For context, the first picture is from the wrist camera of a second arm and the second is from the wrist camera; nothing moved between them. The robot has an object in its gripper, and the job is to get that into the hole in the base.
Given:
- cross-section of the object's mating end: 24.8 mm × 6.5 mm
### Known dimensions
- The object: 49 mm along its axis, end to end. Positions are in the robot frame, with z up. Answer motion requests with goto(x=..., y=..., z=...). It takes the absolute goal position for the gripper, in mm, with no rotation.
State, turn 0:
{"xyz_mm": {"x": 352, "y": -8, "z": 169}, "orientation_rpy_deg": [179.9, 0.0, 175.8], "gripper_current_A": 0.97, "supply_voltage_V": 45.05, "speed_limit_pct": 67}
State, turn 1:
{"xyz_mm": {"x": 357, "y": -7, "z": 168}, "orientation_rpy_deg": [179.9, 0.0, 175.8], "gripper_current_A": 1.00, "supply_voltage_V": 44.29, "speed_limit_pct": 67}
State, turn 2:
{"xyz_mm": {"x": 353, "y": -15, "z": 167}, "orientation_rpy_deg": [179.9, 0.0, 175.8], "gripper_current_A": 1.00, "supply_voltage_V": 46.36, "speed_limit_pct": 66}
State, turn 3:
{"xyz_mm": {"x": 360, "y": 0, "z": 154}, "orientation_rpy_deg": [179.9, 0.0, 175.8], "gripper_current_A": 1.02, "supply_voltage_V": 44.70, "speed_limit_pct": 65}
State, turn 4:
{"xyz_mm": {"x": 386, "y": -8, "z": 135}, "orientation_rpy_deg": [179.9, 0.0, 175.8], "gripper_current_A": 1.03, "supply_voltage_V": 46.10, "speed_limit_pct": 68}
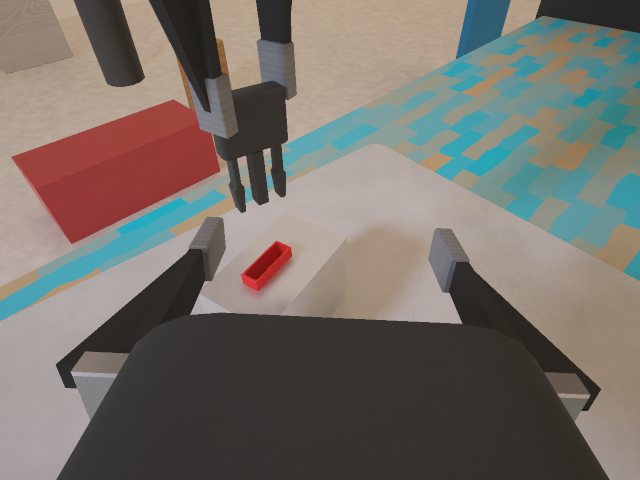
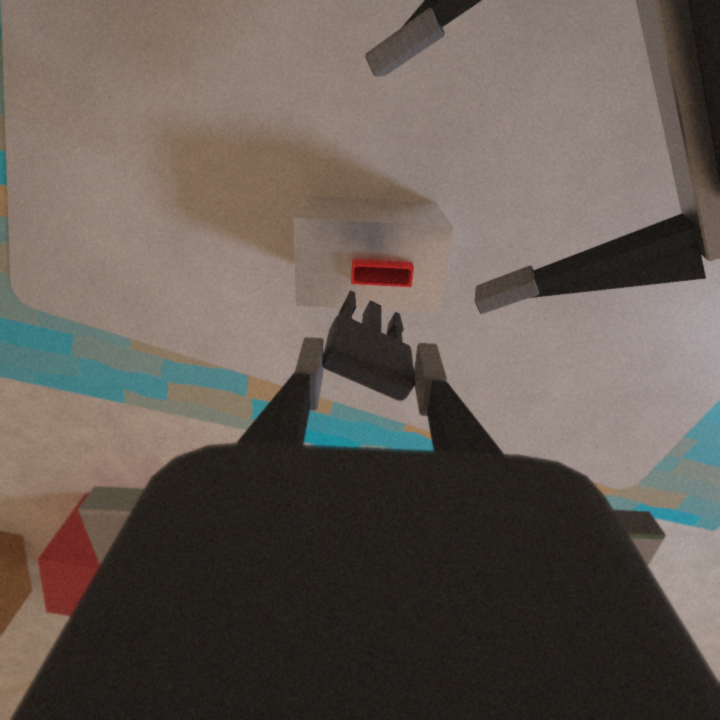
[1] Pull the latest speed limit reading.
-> 68%

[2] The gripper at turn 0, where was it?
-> {"x": 352, "y": -8, "z": 169}
